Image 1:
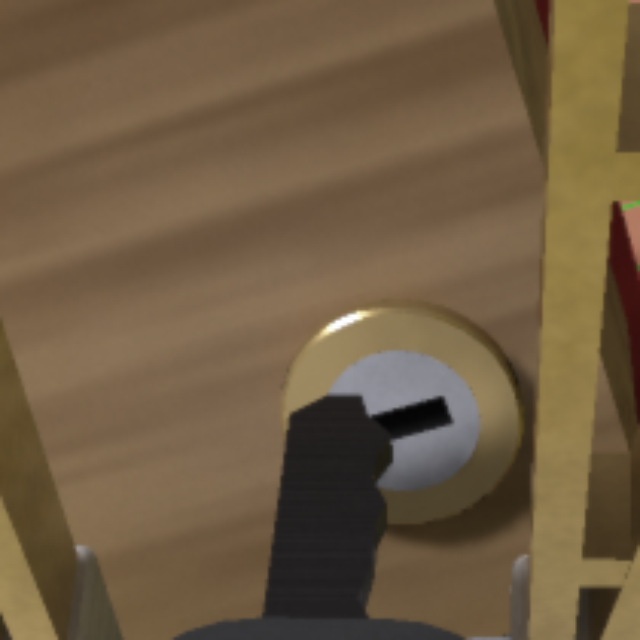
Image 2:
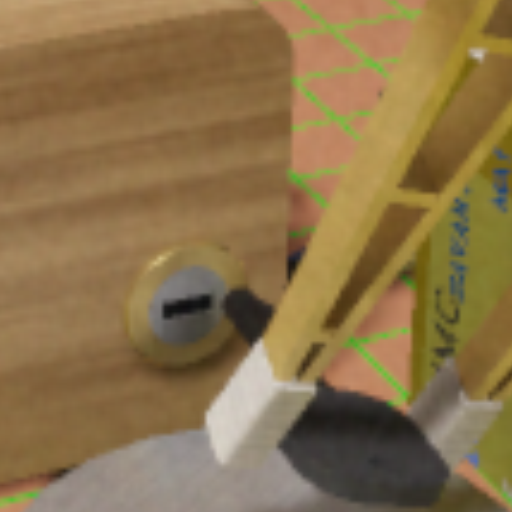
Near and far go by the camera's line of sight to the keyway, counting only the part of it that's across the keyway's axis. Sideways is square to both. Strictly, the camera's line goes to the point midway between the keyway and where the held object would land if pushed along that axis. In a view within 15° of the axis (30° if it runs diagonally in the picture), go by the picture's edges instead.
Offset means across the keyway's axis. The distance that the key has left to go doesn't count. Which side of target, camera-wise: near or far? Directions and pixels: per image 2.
Near.
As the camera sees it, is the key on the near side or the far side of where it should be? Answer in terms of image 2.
the near side
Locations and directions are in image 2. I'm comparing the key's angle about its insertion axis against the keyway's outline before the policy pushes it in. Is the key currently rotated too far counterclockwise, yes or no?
No.
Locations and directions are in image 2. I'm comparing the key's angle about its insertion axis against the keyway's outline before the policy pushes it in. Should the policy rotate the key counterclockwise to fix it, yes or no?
Yes.
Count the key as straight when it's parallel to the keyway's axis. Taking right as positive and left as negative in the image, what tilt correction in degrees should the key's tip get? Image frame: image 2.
-2°
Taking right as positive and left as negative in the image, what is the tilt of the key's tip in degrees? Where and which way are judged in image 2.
2°
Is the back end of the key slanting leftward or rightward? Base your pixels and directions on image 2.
It slants leftward.
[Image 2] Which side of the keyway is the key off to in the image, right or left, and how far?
Right, 7.6 mm
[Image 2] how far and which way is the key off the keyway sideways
7.6 mm right
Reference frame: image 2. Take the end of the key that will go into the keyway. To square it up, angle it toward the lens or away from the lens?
Away from the lens
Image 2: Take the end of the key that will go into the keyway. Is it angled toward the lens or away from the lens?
Toward the lens
